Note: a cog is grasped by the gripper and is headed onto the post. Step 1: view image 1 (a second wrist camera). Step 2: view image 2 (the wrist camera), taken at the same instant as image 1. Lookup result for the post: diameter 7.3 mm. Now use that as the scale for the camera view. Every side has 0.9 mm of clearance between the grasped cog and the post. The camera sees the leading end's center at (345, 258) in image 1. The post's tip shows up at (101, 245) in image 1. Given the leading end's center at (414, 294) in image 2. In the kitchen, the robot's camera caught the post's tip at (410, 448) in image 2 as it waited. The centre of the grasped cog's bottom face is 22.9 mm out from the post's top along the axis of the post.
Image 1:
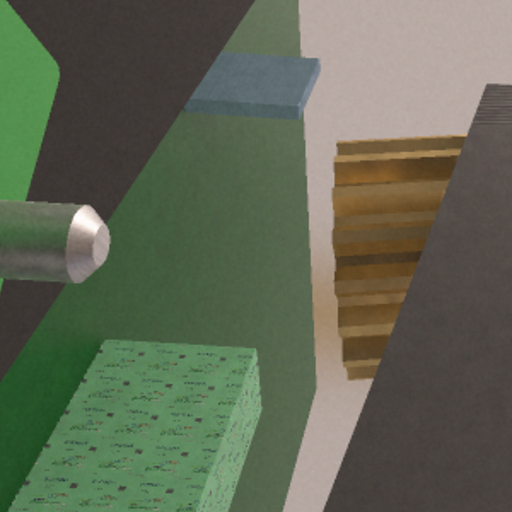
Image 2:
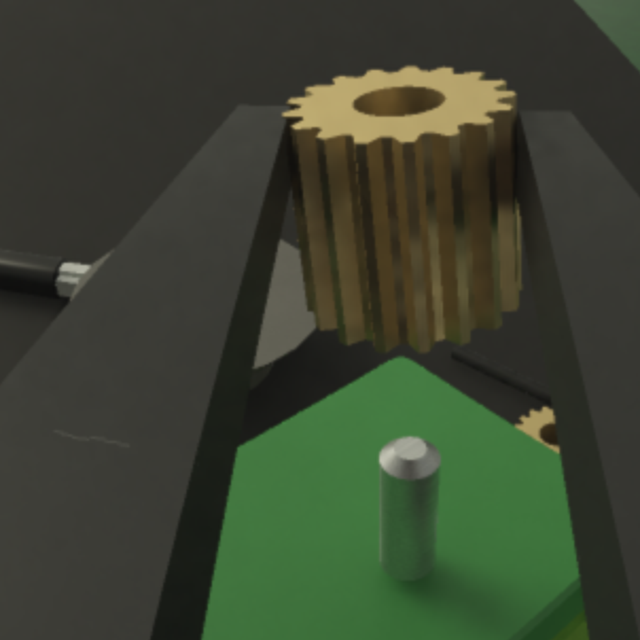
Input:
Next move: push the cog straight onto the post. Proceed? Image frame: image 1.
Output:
No. Swing the cog's tail end 7° down in the image and 3° closer to the camera, pivoting on its leading end. Then guide it straight on.

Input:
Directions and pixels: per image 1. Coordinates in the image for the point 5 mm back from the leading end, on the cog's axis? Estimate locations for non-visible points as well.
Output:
(398, 255)

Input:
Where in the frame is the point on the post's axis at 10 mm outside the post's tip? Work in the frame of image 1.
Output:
(208, 251)

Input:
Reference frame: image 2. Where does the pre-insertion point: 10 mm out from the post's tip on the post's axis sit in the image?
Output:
(411, 387)

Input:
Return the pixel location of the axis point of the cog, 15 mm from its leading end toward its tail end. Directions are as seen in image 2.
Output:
(403, 164)

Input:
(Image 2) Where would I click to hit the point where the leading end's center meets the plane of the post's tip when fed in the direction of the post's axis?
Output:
(410, 446)

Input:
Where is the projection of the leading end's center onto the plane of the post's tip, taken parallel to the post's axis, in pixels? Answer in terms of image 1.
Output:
(103, 243)
